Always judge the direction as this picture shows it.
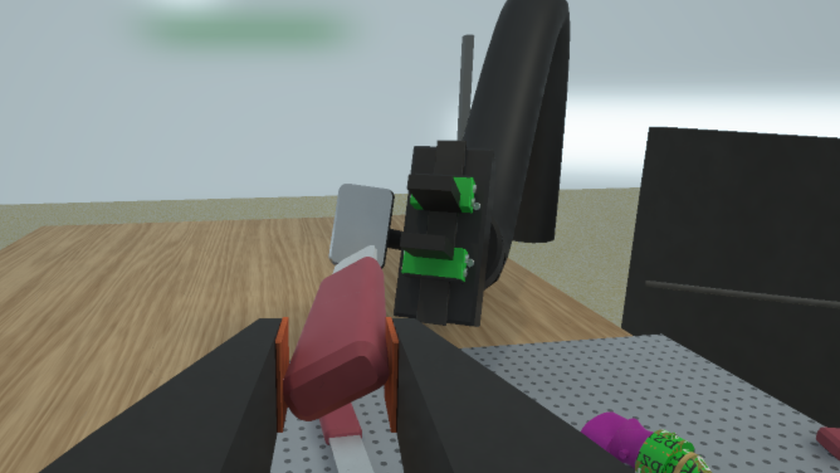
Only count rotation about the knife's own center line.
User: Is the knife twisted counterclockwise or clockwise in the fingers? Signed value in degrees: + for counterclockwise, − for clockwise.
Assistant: 29.6

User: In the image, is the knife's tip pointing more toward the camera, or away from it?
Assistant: Away
